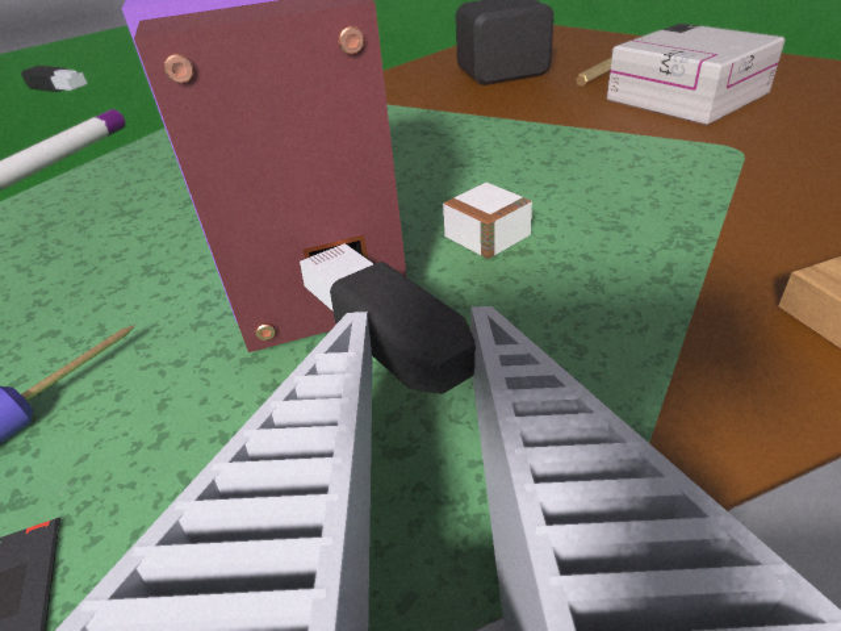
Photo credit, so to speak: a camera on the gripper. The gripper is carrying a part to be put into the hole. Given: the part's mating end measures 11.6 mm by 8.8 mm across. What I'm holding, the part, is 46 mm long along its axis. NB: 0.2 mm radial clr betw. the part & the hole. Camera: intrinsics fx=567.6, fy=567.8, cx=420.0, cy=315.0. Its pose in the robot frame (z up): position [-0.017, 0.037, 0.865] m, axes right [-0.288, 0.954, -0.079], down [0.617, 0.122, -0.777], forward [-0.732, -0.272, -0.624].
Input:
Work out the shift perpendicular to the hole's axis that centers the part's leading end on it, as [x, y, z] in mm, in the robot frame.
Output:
[-1.9, 2.7, -0.7]
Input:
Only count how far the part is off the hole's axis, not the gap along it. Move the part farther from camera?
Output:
Yes
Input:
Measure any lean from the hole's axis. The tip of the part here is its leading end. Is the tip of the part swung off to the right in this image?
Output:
No.
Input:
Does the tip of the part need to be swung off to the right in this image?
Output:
Yes.
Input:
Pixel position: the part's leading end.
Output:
(324, 264)
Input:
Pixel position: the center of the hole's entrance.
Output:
(337, 259)
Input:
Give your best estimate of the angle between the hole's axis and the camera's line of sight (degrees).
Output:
32 degrees
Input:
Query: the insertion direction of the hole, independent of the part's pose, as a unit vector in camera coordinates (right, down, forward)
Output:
[-0.32, -0.57, 0.76]
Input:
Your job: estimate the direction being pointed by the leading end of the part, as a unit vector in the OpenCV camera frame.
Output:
[-0.61, -0.45, 0.65]
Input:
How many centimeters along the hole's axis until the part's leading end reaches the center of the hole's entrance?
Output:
0.21 cm
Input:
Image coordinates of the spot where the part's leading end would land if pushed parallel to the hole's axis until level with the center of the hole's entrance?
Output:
(322, 259)
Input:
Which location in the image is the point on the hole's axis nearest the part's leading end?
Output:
(339, 263)
